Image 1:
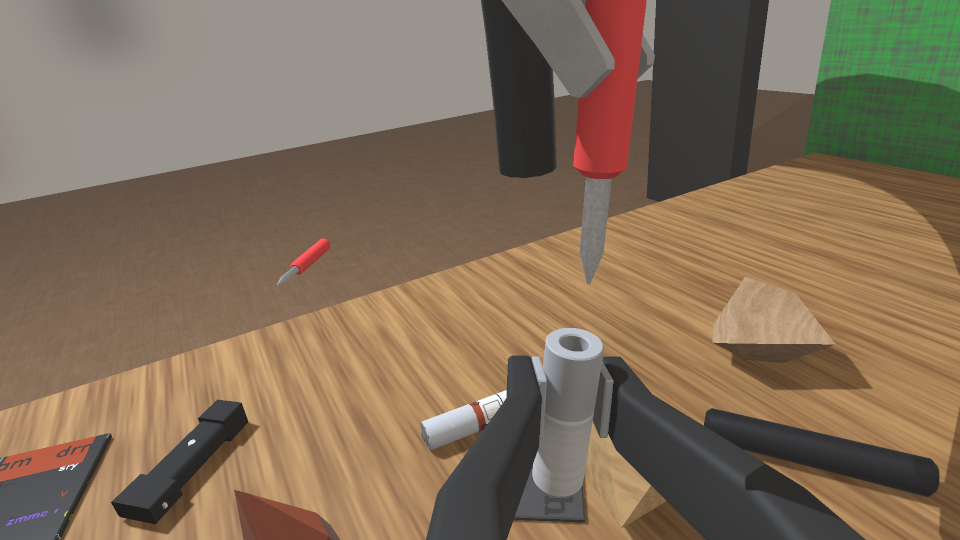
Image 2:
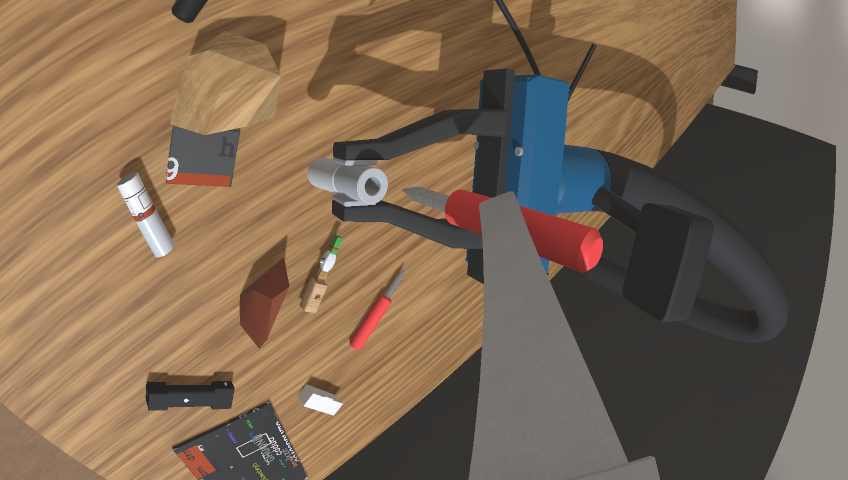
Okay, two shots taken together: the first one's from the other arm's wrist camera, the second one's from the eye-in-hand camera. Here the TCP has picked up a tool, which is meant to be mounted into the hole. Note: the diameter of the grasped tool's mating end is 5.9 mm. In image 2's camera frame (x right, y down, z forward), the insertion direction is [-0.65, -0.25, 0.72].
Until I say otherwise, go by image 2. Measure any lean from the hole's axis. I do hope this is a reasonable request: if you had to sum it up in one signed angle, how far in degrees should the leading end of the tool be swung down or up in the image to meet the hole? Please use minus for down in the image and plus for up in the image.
-1.8°
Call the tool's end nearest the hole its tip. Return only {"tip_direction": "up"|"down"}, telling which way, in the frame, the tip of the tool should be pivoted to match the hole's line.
{"tip_direction": "down"}
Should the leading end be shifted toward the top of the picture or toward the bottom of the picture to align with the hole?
down
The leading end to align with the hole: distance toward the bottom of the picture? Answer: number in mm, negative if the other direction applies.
2
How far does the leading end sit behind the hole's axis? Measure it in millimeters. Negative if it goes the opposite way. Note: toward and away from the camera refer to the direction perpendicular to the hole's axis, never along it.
1
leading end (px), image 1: (588, 283)
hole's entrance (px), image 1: (574, 342)
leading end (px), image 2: (403, 189)
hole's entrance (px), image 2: (373, 186)
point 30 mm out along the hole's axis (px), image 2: (418, 198)
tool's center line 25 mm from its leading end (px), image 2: (446, 203)
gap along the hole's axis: 19 mm
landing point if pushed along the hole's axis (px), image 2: (376, 183)
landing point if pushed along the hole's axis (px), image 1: (580, 345)
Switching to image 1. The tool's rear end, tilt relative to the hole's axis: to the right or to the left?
left
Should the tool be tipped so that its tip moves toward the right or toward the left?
Its tip should move toward the left.
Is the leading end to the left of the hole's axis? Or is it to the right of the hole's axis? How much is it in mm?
right, 2 mm
